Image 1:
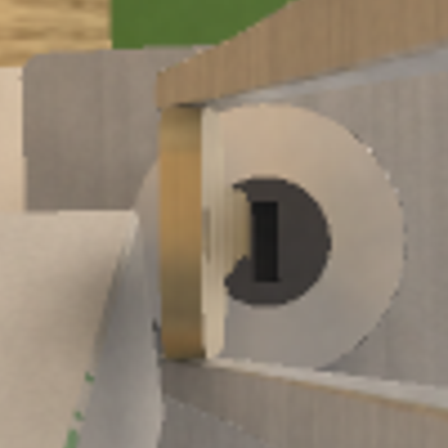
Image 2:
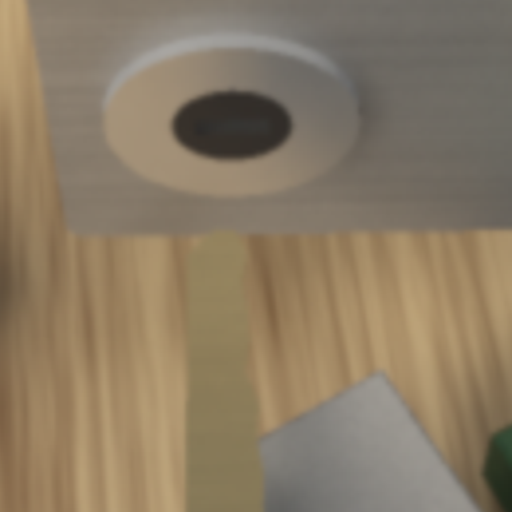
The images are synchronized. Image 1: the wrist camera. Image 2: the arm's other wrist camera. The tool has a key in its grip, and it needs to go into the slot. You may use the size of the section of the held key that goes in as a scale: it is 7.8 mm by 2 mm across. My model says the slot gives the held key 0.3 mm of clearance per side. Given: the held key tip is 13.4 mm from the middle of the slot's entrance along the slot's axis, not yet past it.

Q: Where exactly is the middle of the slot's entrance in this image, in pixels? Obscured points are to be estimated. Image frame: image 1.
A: [265, 241]
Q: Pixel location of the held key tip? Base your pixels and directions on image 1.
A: [239, 233]
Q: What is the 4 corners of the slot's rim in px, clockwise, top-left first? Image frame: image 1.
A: [251, 202], [276, 201], [279, 281], [253, 282]
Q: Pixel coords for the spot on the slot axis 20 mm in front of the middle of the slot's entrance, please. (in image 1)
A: [243, 243]
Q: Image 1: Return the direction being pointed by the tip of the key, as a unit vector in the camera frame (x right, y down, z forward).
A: [0.14, -0.02, 0.99]
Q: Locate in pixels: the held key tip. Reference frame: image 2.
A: [224, 234]
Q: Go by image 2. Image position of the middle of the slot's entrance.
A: [231, 126]
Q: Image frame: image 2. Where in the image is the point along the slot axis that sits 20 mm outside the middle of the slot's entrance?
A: [233, 283]
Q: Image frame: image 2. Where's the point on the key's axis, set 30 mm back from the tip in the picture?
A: [225, 500]
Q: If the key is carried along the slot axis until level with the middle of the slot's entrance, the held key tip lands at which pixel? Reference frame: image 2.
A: [223, 132]
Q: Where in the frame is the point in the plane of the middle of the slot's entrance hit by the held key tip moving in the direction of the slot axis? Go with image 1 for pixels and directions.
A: [254, 233]
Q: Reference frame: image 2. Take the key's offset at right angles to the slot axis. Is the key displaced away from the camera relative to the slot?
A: Yes
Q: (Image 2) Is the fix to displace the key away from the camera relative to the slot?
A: No
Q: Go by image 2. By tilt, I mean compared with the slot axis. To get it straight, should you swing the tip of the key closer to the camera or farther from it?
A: closer
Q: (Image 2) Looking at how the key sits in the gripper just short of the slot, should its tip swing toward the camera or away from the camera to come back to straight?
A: Its tip should swing 2° toward the camera.
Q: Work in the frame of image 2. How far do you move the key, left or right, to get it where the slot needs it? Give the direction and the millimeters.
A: 0.9 mm right
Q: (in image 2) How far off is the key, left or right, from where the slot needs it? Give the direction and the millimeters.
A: 0.9 mm left
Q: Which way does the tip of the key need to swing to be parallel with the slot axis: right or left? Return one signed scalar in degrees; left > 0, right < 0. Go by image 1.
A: -2
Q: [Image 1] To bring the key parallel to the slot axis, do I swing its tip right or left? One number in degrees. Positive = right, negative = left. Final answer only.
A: 2
